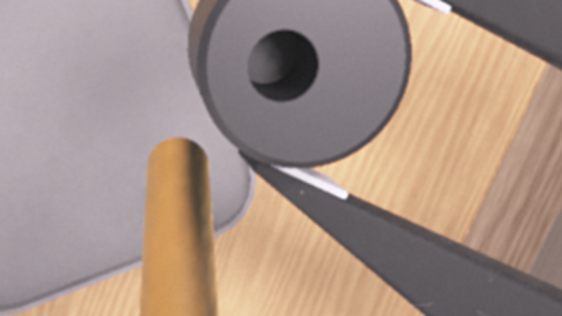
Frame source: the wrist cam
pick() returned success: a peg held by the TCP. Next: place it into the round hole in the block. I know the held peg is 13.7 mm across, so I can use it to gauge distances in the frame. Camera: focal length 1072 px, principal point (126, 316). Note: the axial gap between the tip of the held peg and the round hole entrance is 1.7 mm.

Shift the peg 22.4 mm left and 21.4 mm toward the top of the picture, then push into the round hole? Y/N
No. That move goes the wrong way. Tilt the peg's tail end 13.2 degrees toward the top of the picture, pivoting on its tip. Shift the peg 22.4 mm right and 21.4 mm toward the top of the picture. Then push it straight in.
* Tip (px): (177, 166)
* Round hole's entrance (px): (283, 66)
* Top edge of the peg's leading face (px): (178, 137)
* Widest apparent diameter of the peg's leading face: 62 px
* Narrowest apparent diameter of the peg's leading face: 57 px
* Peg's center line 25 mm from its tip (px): (178, 218)
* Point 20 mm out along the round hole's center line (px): (296, 77)
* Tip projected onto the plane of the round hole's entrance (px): (177, 164)
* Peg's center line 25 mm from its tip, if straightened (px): (183, 191)
